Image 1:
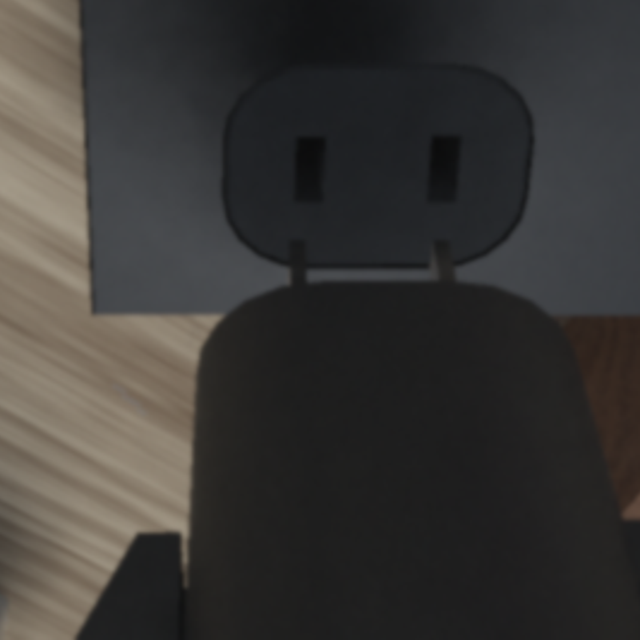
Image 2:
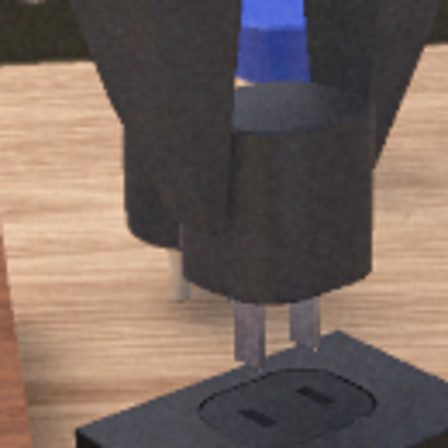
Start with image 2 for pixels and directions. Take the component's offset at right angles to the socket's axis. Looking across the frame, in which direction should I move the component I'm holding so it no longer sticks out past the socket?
To the right.

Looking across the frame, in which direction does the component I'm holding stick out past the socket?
To the left.

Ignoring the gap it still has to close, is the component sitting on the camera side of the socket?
No

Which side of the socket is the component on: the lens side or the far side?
the far side

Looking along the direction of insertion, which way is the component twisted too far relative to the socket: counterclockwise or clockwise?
counterclockwise

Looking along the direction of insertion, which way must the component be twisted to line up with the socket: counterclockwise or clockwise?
clockwise

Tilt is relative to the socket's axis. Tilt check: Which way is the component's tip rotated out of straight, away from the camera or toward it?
The tip is rotated 4° toward the camera.

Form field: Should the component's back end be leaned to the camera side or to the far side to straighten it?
The back end should be leaned 4° to the camera side.

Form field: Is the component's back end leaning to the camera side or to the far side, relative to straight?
The back end leans 4° to the far side.
